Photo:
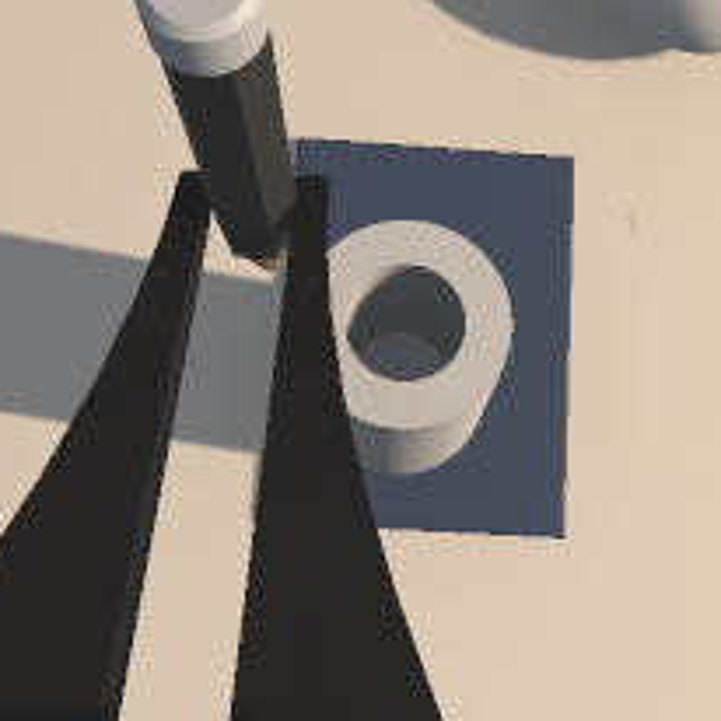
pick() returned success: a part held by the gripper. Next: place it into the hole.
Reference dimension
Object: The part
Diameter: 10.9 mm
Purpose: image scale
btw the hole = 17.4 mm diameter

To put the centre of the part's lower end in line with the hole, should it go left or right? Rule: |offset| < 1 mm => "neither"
right
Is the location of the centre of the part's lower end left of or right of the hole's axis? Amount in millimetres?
19.6 mm left
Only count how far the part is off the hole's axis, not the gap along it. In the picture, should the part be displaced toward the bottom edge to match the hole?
Yes
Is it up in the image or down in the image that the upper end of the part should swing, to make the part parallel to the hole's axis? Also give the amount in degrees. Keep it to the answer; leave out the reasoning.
0.0°
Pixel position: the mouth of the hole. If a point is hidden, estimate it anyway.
(405, 322)
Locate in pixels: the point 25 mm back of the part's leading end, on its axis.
(256, 213)
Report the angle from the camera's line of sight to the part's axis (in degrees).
16.5
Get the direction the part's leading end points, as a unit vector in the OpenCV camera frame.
[-0.08, 0.29, 0.95]
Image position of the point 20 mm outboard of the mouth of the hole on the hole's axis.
(409, 285)
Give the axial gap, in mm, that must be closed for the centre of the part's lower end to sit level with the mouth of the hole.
Hard to tell from nearly end-on: probably 0 to 3 mm. A look from the side would settle it.
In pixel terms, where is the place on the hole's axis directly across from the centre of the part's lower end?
(405, 322)
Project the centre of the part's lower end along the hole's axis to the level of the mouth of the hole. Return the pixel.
(270, 268)
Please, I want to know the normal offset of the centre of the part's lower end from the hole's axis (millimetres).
21.0
